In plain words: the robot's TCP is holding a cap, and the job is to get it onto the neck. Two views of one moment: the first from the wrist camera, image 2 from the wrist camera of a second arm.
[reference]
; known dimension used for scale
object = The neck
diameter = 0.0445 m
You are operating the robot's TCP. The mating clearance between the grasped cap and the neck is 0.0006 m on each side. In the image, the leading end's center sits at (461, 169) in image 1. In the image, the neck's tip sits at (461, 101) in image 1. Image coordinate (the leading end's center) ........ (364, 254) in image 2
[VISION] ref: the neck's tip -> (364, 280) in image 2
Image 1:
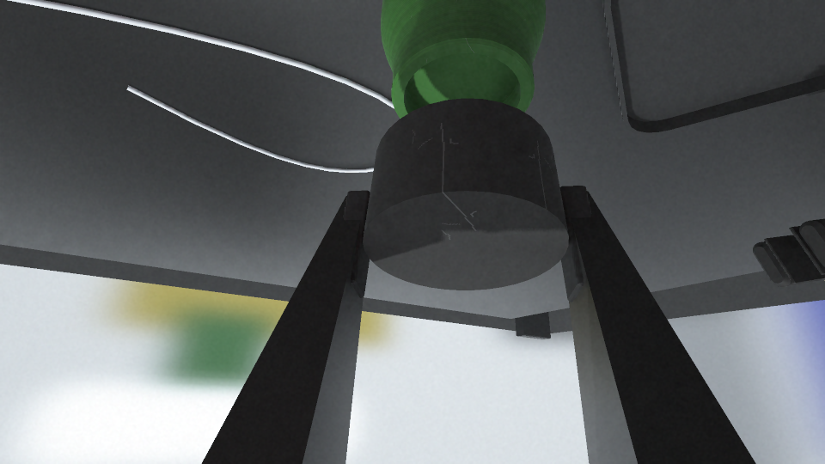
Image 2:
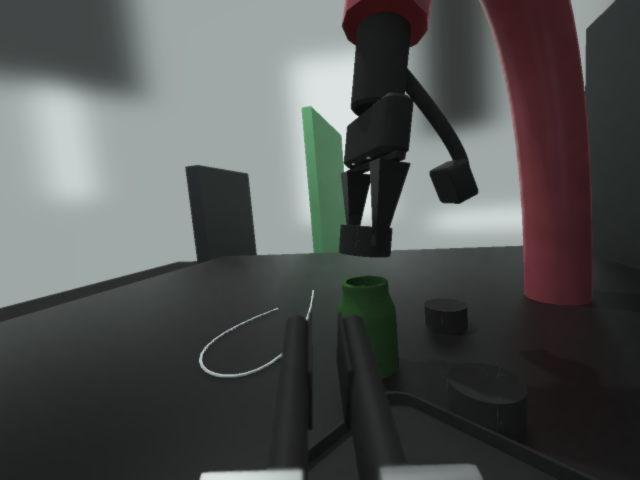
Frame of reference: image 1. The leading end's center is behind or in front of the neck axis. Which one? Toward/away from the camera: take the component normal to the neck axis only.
In front

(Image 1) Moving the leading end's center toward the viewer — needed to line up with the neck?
No

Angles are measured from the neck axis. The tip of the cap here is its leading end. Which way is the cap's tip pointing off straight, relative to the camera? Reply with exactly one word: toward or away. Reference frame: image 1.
away

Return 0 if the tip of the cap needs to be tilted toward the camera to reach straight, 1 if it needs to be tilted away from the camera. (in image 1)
0

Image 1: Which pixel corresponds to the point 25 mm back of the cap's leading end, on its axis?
(461, 245)

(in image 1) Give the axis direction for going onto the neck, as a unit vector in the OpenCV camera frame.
[0.05, -0.92, 0.38]

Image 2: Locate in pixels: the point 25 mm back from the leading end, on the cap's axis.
(366, 228)

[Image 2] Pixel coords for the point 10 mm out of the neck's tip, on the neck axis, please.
(363, 270)

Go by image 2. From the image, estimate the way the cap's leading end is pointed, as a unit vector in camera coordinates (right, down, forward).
[-0.06, 1.00, 0.06]

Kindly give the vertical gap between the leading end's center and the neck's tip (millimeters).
26.2 mm

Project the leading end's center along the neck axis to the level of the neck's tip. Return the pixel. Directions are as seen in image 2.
(366, 280)

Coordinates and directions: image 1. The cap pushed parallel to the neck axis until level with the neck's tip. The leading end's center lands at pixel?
(461, 97)
